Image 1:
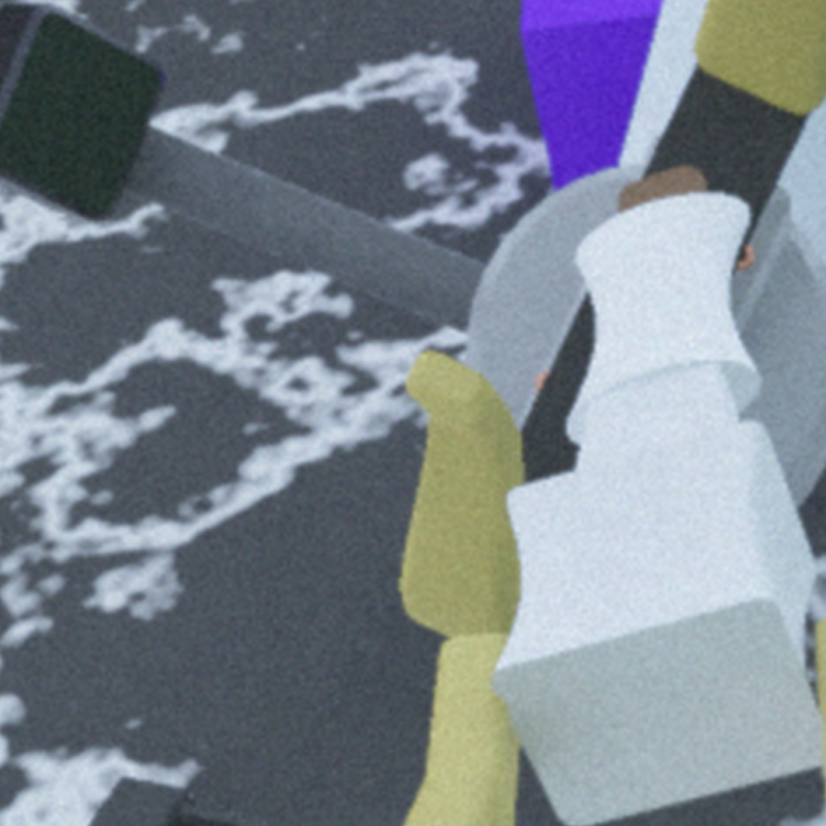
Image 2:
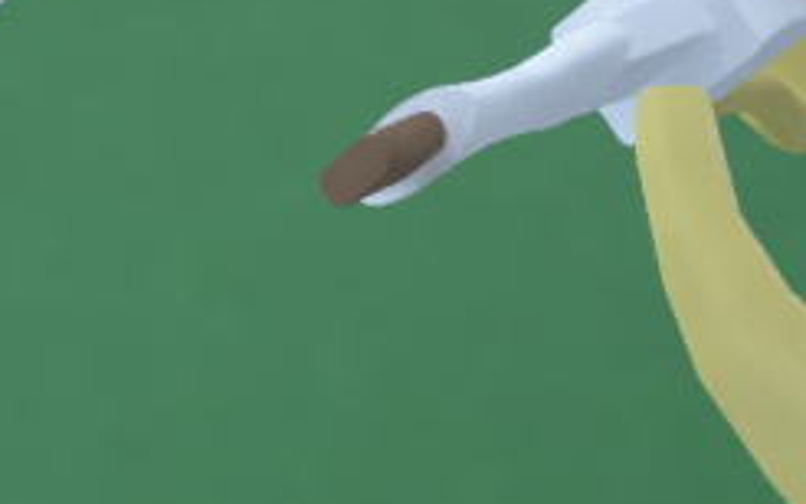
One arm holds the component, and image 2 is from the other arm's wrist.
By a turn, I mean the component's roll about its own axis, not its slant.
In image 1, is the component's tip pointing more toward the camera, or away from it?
away
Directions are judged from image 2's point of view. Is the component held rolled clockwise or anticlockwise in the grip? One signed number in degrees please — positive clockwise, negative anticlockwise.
15
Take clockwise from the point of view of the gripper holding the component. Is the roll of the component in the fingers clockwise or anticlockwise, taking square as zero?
anticlockwise
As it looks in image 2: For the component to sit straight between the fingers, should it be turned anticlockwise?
yes
